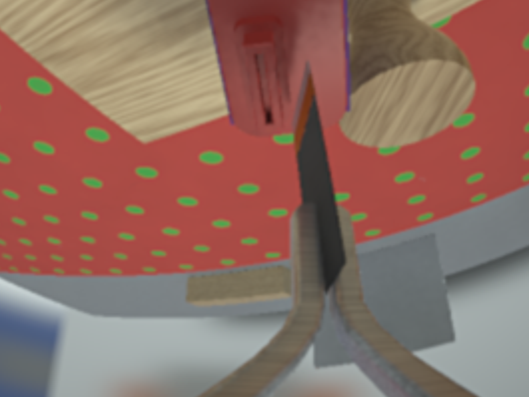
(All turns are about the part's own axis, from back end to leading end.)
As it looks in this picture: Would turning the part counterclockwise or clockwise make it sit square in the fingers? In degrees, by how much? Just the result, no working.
0°
